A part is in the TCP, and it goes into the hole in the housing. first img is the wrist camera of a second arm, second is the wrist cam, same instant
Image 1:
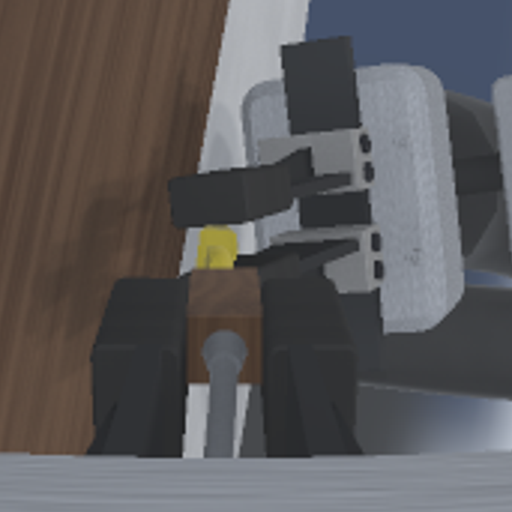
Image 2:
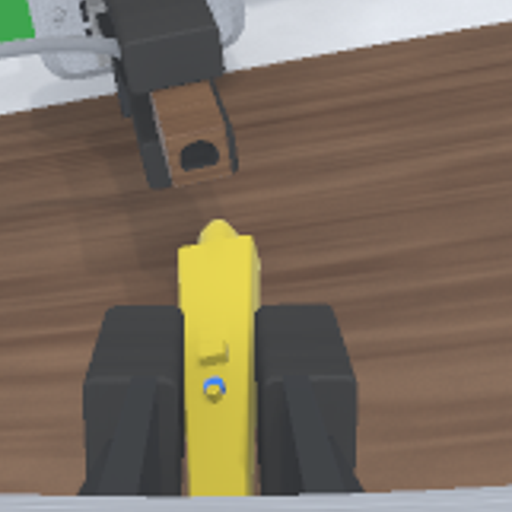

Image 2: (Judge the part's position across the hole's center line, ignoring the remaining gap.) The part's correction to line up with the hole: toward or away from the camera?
Toward
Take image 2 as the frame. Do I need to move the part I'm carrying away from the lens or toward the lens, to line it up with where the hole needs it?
I need to move it toward the lens.
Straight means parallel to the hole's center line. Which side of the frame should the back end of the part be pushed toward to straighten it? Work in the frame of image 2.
Right
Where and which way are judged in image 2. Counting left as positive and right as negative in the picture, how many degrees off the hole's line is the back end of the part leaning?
10°
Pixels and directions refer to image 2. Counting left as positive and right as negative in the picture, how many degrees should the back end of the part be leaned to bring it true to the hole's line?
-10°
